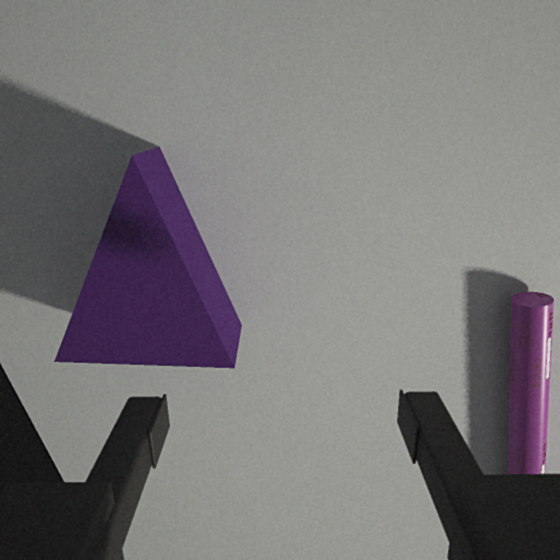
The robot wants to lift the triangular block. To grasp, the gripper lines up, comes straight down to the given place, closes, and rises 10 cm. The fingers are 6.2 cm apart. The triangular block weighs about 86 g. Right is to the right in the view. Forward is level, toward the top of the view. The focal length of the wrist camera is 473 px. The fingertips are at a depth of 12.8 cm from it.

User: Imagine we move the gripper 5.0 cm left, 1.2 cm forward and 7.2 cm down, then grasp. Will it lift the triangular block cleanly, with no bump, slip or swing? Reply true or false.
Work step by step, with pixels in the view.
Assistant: Open fingertips: (79, 279) and (233, 276)
Their height above the table: 1.2 cm
Way in: clear.
The fingers overlap it by 2.6 cm from their tips.
Width at the pads: 4.8 cm
Once gripped, the pads press on it about 25° from head-on.
Weight: about 86 g
Center of mass: (153, 283), 0.0 cm horizontally from the middle of where it's gripped
The pads can hold that.
Answer: true

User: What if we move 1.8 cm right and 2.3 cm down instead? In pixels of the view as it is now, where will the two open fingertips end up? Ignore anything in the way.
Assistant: (242, 364) and (438, 361)

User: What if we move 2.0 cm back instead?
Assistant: (173, 468) and (392, 464)

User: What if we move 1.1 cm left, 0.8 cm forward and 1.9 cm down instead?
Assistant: (142, 350) and (348, 346)

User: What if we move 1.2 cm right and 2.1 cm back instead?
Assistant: (216, 471) and (434, 467)

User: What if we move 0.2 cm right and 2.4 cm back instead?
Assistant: (180, 479) and (396, 476)
